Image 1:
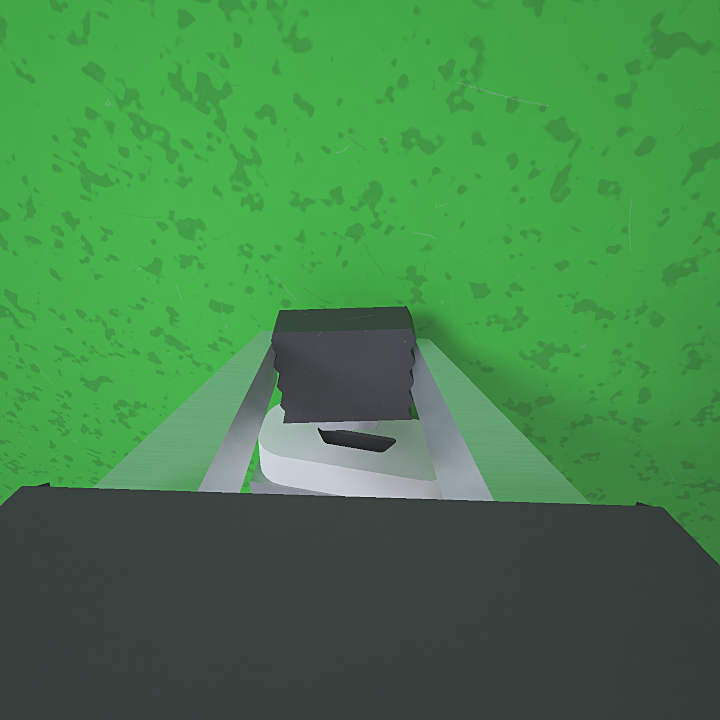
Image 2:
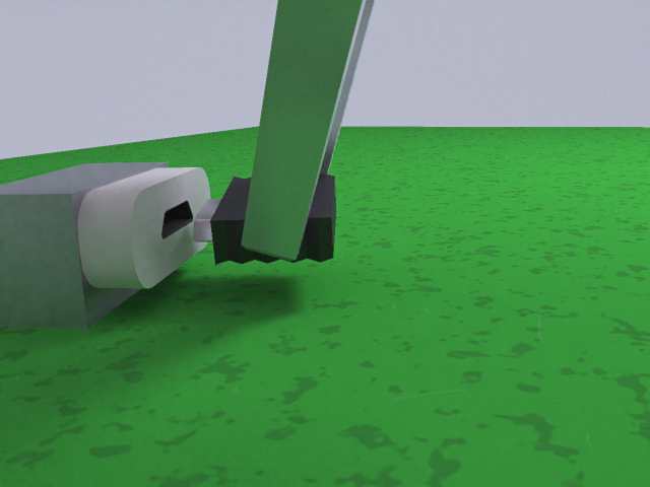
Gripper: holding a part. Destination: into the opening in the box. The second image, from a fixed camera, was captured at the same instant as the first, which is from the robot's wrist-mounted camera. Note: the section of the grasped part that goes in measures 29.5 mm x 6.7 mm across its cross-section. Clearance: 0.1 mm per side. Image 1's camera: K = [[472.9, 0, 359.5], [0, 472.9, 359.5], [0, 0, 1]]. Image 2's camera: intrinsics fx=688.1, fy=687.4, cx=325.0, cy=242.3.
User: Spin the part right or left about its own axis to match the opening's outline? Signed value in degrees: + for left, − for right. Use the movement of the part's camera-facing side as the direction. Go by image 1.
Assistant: 10
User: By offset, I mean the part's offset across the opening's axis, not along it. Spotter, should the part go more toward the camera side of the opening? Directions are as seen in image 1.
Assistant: Yes
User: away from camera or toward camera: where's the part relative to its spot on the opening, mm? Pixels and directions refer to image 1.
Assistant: away from camera, 1.0 mm
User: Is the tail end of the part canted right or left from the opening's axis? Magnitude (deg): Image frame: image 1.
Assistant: left, 6°
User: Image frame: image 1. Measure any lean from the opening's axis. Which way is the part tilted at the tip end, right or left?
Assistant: Right
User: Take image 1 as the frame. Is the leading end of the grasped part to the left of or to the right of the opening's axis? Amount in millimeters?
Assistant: left, 3.0 mm
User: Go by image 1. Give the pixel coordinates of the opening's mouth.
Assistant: [355, 440]
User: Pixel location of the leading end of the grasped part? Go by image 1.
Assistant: [348, 424]
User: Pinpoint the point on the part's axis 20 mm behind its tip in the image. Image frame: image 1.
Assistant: [346, 383]
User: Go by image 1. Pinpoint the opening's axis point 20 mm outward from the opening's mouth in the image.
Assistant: [358, 401]
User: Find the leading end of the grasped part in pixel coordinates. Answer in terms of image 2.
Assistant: [201, 217]
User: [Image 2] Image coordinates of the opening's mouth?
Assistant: [177, 217]
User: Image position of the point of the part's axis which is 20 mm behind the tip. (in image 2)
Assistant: [257, 216]
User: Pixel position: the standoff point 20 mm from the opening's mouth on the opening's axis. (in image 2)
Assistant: [233, 217]
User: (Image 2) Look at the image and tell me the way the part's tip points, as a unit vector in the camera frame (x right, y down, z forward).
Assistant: [-1.00, 0.02, 0.05]
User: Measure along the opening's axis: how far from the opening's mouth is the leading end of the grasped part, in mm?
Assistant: 7.4 mm
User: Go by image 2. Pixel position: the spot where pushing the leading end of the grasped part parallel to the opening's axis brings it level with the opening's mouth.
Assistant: [180, 217]
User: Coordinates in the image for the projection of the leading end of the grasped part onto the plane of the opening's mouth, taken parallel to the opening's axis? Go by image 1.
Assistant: [347, 437]
